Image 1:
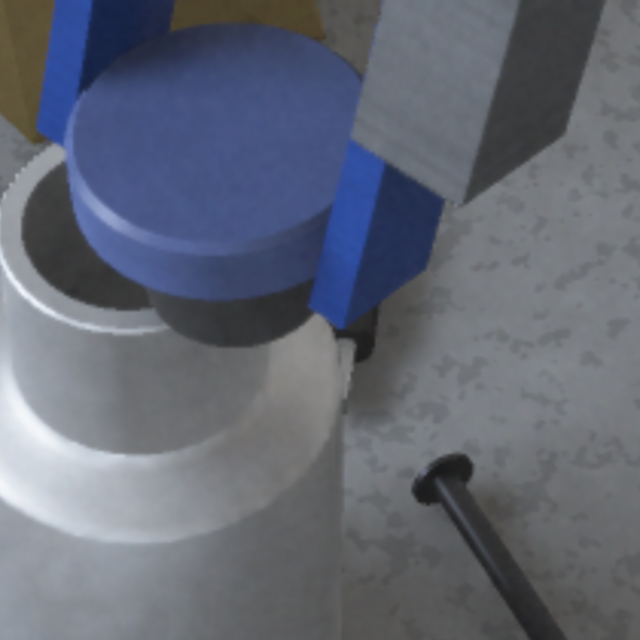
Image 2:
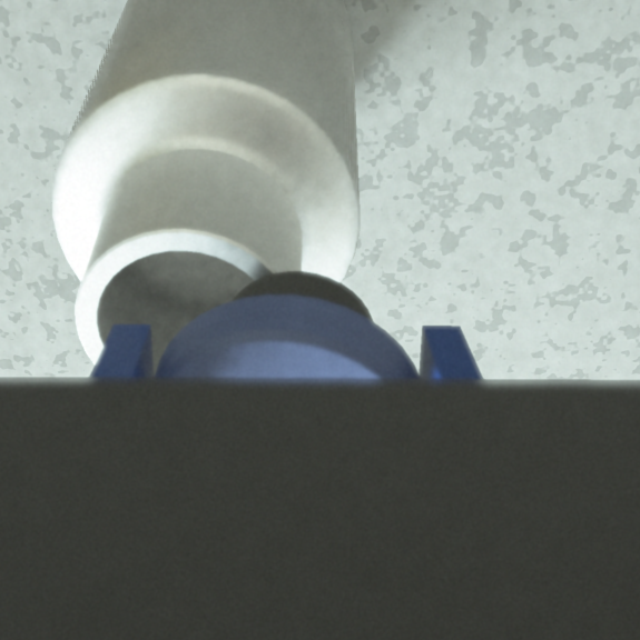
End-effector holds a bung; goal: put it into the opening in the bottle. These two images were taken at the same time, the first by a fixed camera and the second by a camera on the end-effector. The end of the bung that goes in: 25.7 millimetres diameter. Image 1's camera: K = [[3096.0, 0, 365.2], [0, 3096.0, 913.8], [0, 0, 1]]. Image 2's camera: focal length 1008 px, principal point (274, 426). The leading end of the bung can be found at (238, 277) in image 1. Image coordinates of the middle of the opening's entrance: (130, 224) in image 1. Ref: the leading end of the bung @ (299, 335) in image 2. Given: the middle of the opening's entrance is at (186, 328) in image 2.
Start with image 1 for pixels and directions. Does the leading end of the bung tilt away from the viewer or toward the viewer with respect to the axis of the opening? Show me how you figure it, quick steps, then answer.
Leading end at (238, 277)
20 mm back along its center line: (225, 156)
If it were straight, that would be at (234, 161)
The difference has a component of 5.7 px away from the viewer
At about 6.71 px/mm, that's 5.7 / 6.71 = 0.8 mm
Its tail end leans asin(0.8 / 20) = 2° that way, so its leading end points toward the viewer
Answer: toward

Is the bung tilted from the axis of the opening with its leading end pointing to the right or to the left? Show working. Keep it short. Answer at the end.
Leading end at (238, 277)
20 mm back along its center line: (225, 156)
If it were straight, that would be at (234, 161)
The difference has a component of 8.6 px to the left
At about 8.8 px/mm, that's 8.6 / 8.8 = 1.0 mm
Its tail end leans asin(1.0 / 20) = 3° that way, so its leading end points to the right
Answer: right

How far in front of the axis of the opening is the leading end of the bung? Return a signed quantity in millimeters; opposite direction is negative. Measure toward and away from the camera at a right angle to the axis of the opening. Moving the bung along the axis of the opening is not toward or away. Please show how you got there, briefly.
Image 1: leading end at (238, 277), opening at (130, 224)
Image 2: leading end at (299, 335), opening at (186, 328)
Let g be the gap along the axis, d the offset away from image 1's camera, and s the offset to the right in image 1
s ≈ 12.6 mm
In image 1 it looks -7.0 mm out along the axis: 0.66 g + 0.75 d - 0.02 s = -7.0
In image 2 it looks -2.0 mm out along the axis: 0.6 g - 0.47 d - 0.65 s = -2.0
Solving: g = 1.9 mm, d = -10.7 mm
Answer: +10.7

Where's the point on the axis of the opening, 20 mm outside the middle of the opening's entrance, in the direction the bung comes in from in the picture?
(121, 108)

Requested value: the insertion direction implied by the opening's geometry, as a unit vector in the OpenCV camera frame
[-0.01, 0.48, 0.88]

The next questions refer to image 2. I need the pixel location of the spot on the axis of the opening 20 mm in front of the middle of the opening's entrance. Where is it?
(170, 418)

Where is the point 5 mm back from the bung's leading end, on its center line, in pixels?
(295, 356)

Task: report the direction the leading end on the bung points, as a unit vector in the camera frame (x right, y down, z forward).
[0.11, -0.66, 0.74]

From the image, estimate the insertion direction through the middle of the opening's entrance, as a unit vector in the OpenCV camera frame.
[0.04, -0.66, 0.75]

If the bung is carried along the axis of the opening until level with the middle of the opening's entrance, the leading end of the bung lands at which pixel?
(299, 327)

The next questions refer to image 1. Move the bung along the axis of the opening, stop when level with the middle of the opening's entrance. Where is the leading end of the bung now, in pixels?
(239, 288)
